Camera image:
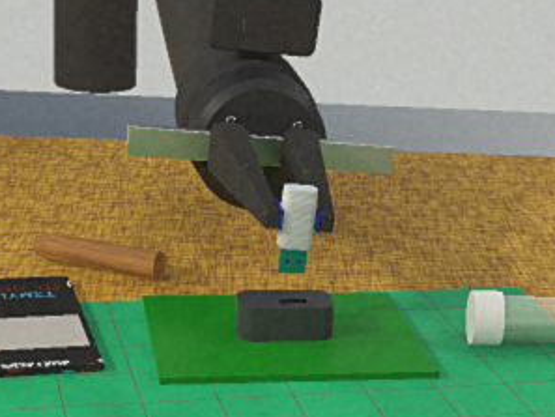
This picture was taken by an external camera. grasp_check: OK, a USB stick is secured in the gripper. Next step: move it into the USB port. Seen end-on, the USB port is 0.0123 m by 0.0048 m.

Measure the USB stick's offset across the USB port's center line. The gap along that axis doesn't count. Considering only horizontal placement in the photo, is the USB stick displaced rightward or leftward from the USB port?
It's displaced leftward.
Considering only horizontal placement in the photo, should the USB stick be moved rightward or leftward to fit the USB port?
It should be moved rightward.
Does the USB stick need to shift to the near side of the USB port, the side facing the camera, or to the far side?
near
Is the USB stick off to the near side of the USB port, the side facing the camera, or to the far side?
far
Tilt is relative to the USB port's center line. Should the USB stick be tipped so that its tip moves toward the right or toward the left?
Its tip should move toward the right.
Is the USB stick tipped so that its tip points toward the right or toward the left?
Its tip points toward the left.
